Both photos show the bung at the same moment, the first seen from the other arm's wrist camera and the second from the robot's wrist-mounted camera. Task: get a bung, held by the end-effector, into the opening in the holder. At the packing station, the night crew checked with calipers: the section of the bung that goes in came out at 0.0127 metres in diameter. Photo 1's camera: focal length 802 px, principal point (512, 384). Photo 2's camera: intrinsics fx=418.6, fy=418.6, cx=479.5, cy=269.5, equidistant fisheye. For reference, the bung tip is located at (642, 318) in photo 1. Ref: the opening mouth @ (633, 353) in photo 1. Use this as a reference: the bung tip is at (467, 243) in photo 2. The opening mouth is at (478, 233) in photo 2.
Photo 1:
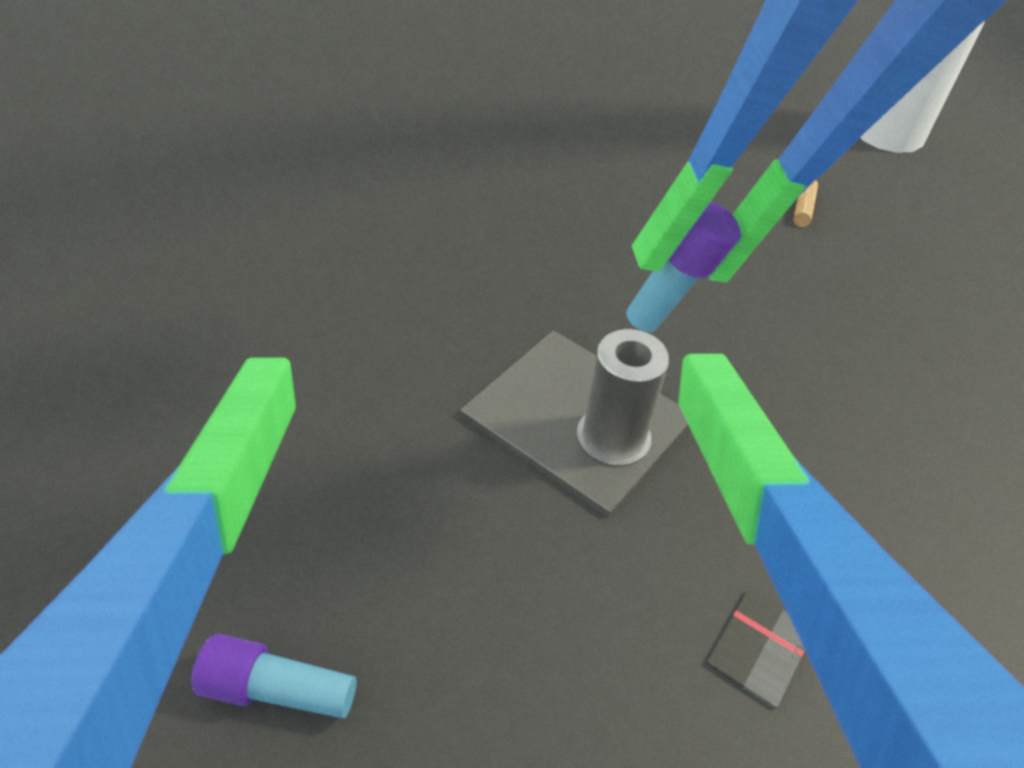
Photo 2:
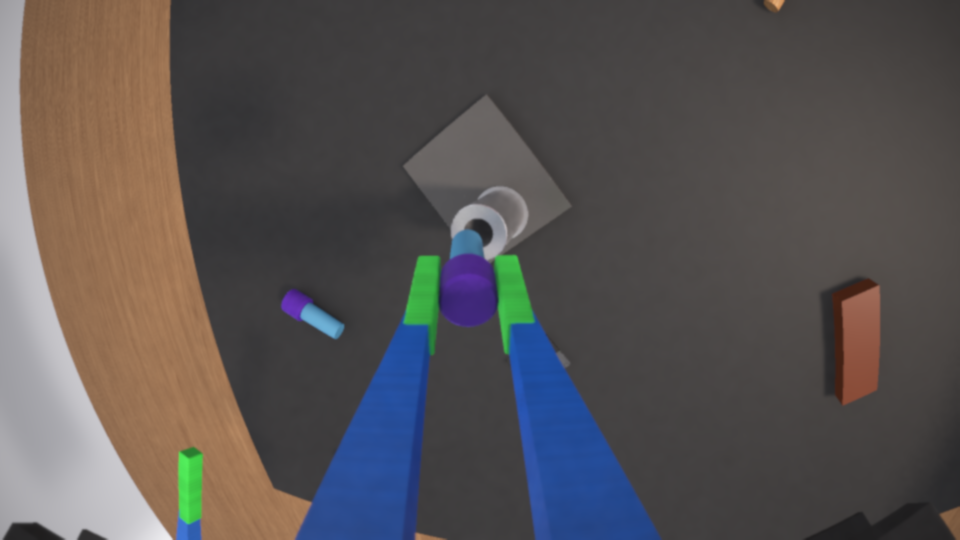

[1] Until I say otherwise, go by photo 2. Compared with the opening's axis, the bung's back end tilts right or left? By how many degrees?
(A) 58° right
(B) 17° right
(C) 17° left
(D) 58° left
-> B

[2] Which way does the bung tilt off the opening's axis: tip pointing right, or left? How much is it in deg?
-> 17° left

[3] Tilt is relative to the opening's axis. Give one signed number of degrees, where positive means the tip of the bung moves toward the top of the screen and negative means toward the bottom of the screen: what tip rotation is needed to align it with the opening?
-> -7

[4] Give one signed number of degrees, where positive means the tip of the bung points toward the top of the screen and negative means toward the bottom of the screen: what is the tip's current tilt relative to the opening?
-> 7
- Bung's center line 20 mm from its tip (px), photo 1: (672, 277)
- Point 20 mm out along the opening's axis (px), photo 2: (464, 245)
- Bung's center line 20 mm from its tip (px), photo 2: (467, 265)
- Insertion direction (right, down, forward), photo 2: [0.26, -0.31, 0.91]
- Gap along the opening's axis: 16.8 mm
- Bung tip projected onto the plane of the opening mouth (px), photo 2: (478, 233)
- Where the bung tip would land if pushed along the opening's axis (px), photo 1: (633, 353)

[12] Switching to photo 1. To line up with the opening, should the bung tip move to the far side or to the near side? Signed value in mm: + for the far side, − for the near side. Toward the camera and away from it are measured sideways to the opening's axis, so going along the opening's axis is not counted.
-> 0.1
